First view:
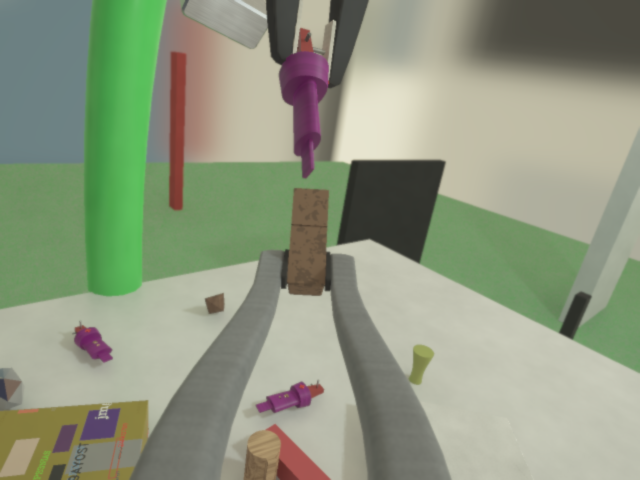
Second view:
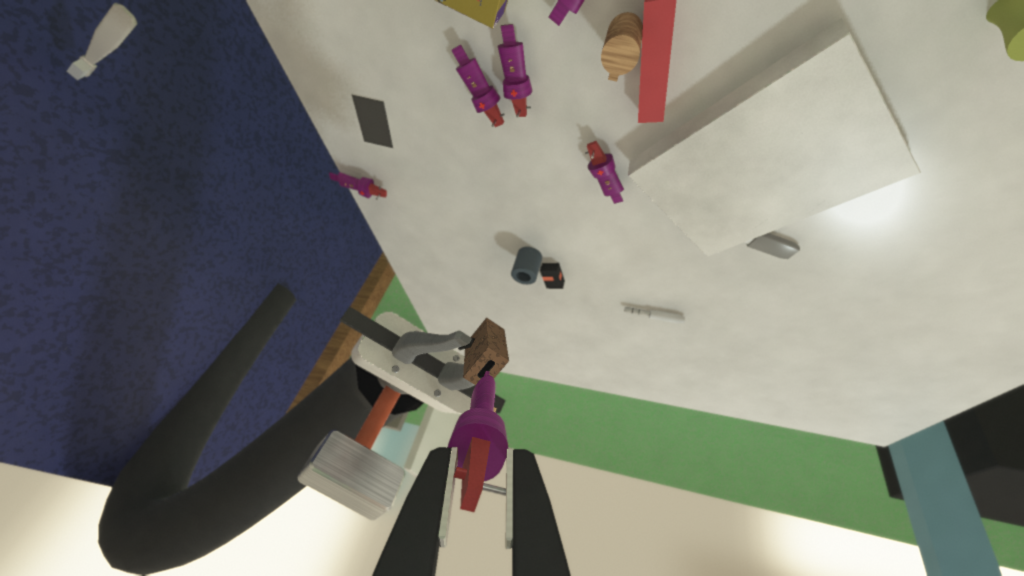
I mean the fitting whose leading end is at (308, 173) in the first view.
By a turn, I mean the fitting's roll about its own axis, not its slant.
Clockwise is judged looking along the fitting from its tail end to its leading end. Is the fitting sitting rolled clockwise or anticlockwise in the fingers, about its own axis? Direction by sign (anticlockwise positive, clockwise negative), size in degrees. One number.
-15
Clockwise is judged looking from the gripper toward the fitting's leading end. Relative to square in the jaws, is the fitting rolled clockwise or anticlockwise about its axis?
Clockwise
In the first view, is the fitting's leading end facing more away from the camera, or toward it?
Toward
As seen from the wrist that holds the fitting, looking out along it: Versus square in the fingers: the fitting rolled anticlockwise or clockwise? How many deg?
Clockwise, 15°
